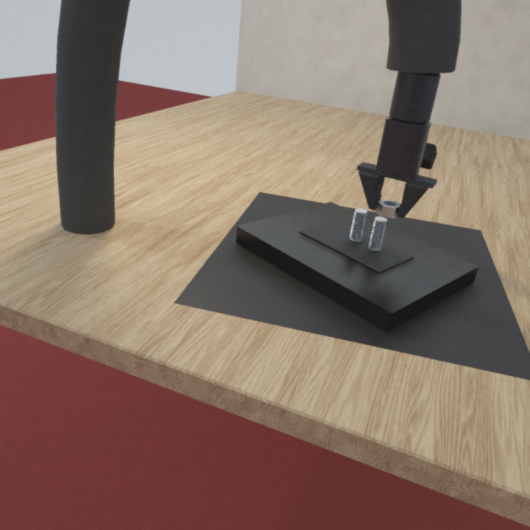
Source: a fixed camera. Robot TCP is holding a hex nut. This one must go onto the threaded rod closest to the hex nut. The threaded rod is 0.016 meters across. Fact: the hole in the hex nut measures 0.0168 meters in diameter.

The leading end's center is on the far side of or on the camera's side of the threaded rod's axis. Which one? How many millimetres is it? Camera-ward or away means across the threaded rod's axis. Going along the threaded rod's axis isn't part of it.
Can't tell exactly from this view: probably between 20.0 mm to the camera's side and 5.0 mm to the camera's side. A closer look or another angle would help.
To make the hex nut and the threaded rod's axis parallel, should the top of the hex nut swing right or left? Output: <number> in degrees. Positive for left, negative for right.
0
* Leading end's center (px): (387, 214)
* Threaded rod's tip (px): (381, 219)
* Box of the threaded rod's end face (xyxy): [375, 216, 386, 221]
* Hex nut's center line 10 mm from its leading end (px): (389, 206)
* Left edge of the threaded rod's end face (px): (375, 217)
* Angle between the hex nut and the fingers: 0°
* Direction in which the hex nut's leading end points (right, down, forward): [-0.09, 0.88, 0.47]
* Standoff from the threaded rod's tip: 10.9 mm
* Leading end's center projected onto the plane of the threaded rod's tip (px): (385, 222)
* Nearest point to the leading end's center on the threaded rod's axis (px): (382, 210)
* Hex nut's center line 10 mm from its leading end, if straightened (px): (389, 206)
